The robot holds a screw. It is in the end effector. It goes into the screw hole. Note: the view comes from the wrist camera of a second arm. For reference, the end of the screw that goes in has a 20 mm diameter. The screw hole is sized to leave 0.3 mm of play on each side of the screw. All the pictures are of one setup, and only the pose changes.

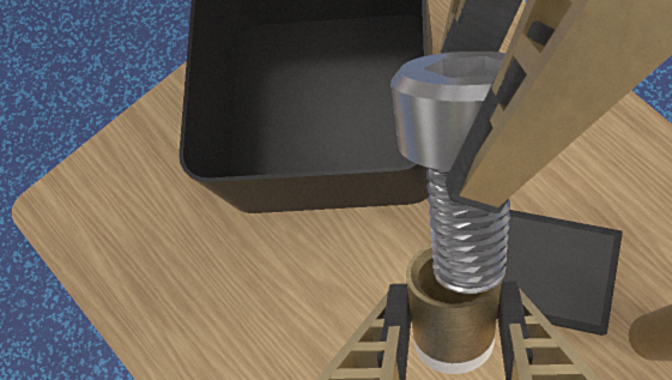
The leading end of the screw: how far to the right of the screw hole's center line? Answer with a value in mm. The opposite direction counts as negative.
4
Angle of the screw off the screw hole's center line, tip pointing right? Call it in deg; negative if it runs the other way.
2
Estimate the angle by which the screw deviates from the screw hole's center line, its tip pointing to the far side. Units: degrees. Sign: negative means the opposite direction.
-7
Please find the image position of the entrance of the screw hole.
[454, 271]

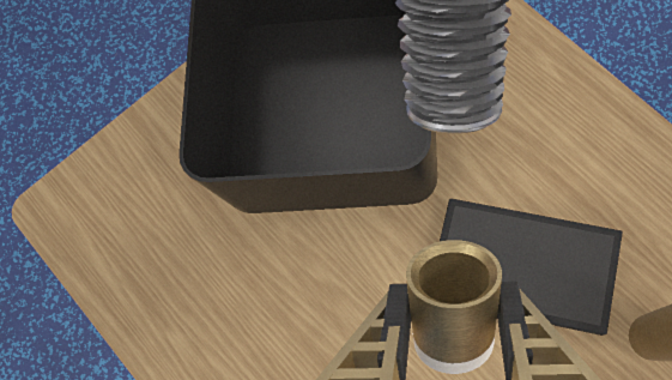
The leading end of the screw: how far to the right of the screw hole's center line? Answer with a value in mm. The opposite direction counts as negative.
0
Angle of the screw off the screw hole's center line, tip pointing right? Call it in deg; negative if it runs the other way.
0
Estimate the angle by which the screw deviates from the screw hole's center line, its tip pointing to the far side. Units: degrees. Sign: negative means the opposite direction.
0
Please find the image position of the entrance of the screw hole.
[454, 271]

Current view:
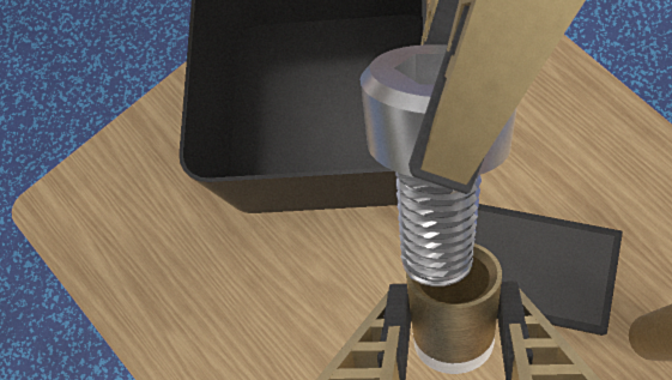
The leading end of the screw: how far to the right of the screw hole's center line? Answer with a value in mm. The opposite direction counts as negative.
-5
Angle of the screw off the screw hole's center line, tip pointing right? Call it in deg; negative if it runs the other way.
-3
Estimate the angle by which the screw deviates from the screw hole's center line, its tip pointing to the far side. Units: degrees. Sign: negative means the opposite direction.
-1
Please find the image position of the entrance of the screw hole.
[454, 271]

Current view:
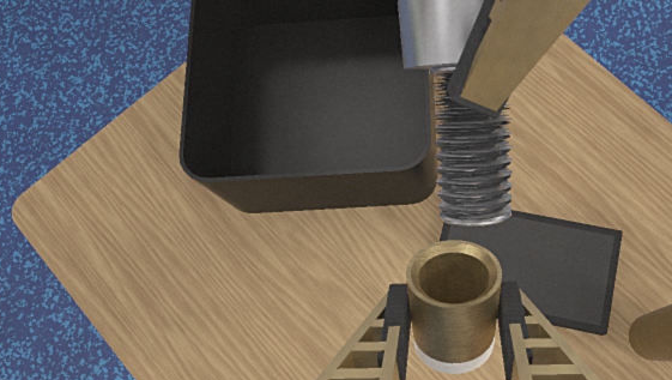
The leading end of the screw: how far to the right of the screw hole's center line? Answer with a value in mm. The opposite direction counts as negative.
5
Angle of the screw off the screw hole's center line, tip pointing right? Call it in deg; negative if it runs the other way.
4
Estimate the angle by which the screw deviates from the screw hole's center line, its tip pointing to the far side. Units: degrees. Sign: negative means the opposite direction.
-21
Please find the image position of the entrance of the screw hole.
[454, 271]

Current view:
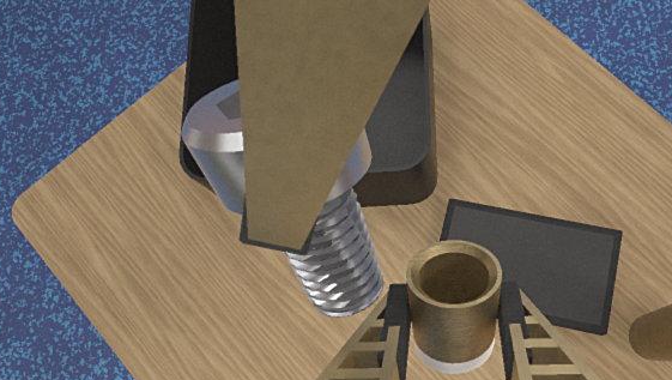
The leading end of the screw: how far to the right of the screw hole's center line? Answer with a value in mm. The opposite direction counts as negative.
-29
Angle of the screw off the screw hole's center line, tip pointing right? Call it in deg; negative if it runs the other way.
6
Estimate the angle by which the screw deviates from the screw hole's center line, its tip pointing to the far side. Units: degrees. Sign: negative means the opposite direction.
-2
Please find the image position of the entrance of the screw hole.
[454, 271]

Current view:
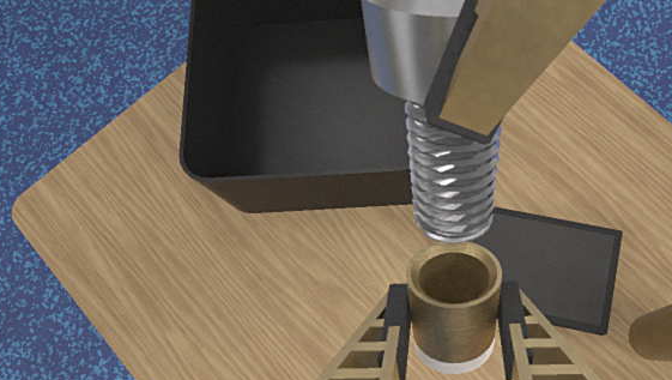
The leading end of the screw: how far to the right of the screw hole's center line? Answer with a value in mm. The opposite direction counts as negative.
0
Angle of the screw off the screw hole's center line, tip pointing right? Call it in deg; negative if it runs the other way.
0
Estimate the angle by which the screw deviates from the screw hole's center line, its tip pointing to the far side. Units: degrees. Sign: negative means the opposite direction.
1
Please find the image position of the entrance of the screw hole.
[454, 271]

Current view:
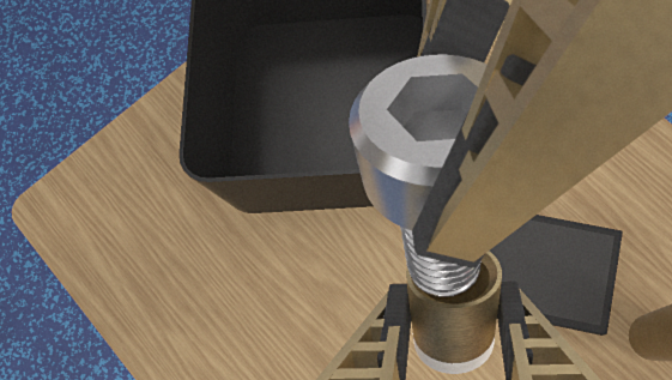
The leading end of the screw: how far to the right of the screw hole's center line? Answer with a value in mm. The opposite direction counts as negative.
-3
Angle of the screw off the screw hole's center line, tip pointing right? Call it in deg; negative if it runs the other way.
0
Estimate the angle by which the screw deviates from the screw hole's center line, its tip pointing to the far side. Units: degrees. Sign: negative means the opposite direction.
15
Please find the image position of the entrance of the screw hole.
[454, 271]

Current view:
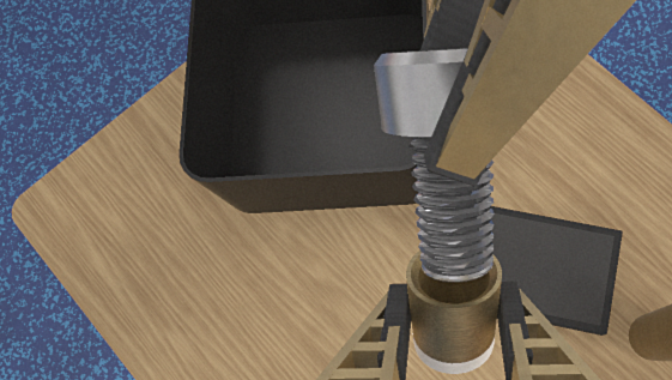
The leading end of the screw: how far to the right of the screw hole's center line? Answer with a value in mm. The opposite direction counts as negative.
1
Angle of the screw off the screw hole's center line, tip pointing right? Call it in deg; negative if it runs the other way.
3
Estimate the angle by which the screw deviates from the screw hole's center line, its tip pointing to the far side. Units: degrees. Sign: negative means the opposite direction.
-18
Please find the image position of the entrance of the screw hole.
[454, 271]
